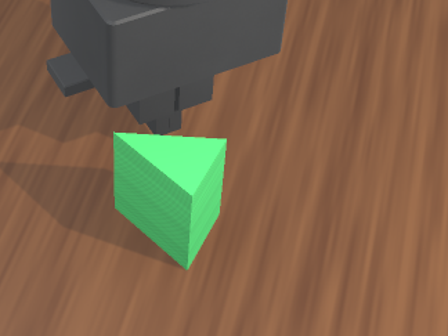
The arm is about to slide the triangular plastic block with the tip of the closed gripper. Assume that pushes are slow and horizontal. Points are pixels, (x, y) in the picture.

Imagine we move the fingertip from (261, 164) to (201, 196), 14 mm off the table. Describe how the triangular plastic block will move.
It slides, and turns clockwise by about 20° (seen from above).
